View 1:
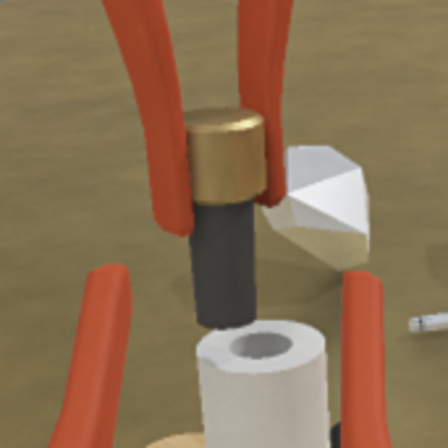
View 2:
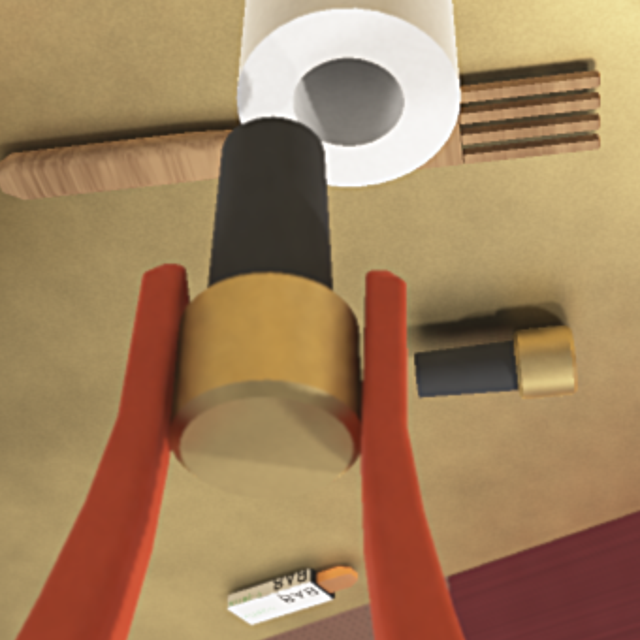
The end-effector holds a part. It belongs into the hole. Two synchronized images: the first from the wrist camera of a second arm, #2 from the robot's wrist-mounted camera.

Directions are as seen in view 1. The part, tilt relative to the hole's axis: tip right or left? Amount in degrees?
left, 0.9°

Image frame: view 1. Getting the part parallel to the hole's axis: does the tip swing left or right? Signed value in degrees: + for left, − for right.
-0.9

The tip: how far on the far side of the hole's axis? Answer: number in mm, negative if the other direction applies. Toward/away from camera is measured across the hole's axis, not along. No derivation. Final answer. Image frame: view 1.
-5.2

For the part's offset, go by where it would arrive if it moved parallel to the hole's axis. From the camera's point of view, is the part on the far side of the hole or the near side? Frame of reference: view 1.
The near side

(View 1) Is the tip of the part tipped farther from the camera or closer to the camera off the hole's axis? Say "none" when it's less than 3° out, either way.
none

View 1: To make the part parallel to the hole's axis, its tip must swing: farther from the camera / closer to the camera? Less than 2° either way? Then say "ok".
ok

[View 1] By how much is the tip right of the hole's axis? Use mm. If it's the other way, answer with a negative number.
-5.9
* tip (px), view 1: (226, 318)
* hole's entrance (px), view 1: (260, 345)
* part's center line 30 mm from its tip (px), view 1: (217, 159)
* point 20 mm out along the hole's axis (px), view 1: (254, 246)
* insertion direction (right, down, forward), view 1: [0.04, 0.91, 0.41]
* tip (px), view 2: (273, 157)
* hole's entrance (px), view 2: (348, 103)
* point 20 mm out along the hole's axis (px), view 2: (348, 233)
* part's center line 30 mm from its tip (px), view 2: (268, 378)
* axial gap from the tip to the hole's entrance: 8.2 mm
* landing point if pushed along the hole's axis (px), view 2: (276, 107)
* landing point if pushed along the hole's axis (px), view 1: (230, 359)
